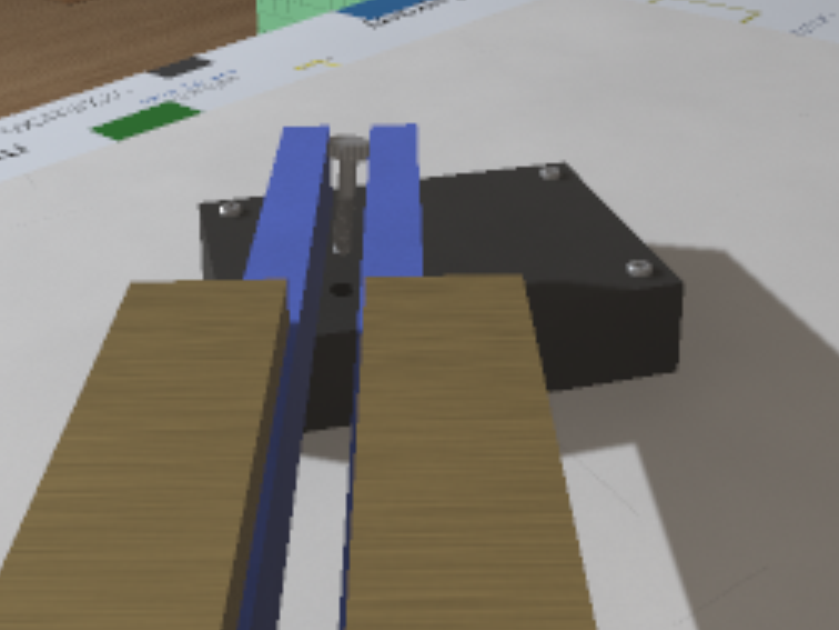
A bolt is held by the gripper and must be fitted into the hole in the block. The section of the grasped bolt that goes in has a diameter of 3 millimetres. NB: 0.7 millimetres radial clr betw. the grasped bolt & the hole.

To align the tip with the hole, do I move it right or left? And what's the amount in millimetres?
right, 0.1 mm

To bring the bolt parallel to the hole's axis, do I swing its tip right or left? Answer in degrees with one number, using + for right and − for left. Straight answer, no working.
+5

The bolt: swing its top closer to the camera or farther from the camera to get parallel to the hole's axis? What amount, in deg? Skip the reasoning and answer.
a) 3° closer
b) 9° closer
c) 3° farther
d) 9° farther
b

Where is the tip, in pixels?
(341, 251)

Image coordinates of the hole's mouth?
(342, 289)

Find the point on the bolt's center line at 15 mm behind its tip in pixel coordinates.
(348, 162)

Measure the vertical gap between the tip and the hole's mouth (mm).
6.7 mm

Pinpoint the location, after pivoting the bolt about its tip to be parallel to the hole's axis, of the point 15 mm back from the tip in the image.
(340, 167)

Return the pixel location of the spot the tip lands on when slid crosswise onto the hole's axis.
(342, 252)

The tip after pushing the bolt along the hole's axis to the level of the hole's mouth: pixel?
(342, 288)
